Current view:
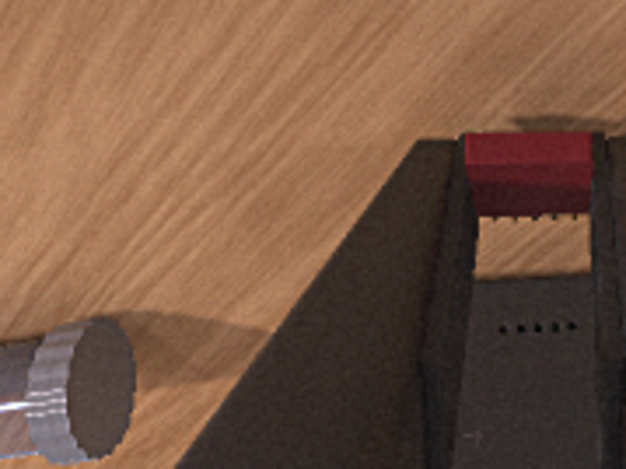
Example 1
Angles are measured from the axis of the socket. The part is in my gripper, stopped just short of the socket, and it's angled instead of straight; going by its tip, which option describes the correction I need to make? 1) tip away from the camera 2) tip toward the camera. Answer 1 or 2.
2

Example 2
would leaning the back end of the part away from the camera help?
yes

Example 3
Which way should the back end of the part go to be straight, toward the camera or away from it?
Away from the camera, by 12°.
